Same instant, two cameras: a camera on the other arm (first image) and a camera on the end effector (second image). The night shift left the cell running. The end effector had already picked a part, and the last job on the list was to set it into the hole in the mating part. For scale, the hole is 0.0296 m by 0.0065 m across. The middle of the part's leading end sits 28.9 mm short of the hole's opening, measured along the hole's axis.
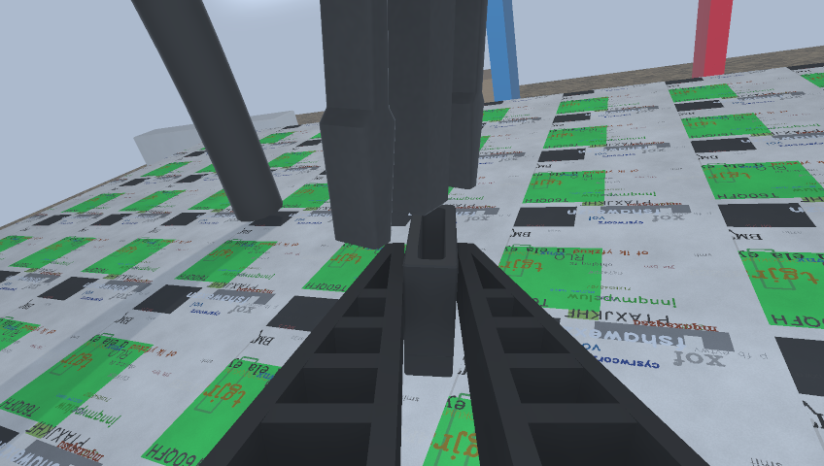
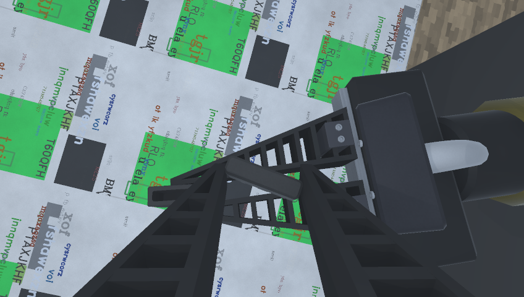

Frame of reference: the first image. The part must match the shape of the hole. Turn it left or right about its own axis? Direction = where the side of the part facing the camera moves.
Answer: right
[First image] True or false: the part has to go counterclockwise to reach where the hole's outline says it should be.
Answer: True.
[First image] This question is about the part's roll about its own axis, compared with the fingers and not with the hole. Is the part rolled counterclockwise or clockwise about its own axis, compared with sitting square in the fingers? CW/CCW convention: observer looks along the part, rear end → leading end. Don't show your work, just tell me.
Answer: clockwise
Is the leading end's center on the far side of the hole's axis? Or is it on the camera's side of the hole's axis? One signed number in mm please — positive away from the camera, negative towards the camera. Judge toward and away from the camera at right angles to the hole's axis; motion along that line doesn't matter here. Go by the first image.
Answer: -52.9
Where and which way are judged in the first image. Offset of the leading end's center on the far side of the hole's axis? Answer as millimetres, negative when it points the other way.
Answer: -52.9
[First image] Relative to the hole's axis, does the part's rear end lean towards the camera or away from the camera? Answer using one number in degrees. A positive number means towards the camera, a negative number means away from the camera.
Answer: -5
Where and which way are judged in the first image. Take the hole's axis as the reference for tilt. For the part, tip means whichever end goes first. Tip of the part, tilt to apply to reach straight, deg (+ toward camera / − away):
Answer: -5°
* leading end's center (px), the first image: (418,207)
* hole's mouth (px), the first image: (432,230)
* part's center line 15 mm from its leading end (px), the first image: (419,70)
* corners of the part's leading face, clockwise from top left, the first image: (332,239), (444,180), (477,184), (376,250)
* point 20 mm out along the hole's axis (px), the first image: (434,153)
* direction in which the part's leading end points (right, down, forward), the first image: [-0.01, 0.93, 0.37]
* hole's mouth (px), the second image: (176,194)
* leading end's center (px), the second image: (264,185)
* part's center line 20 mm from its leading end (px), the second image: (263,181)
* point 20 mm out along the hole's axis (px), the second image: (167,192)
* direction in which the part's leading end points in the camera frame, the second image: [0.02, 0.22, 0.97]
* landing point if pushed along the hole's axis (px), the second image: (261,190)
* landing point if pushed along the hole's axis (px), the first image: (417,389)
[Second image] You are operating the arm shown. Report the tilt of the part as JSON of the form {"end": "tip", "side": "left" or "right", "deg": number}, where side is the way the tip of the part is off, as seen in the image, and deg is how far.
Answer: {"end": "tip", "side": "right", "deg": 5}
